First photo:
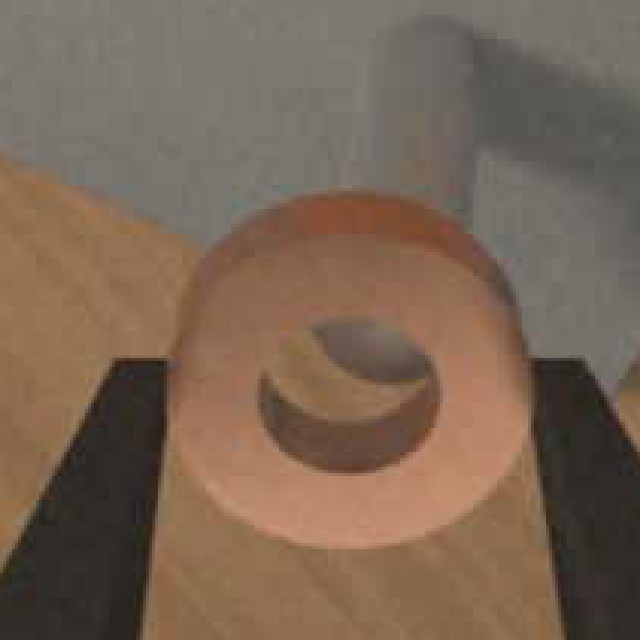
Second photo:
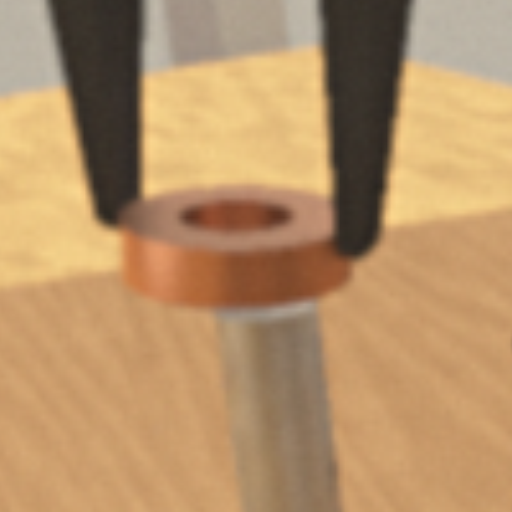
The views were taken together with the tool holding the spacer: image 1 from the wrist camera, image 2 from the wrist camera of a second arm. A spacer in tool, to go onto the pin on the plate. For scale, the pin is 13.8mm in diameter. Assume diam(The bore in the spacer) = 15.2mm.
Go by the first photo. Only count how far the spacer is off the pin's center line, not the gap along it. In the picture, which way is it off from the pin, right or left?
left

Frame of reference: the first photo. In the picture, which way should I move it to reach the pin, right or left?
right

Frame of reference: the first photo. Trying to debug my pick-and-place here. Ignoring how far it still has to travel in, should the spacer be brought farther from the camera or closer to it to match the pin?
Closer

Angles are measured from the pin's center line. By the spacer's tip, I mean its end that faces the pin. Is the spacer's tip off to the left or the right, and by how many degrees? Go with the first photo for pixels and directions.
The left, 7°

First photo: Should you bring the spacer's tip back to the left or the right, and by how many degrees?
The right, 7°
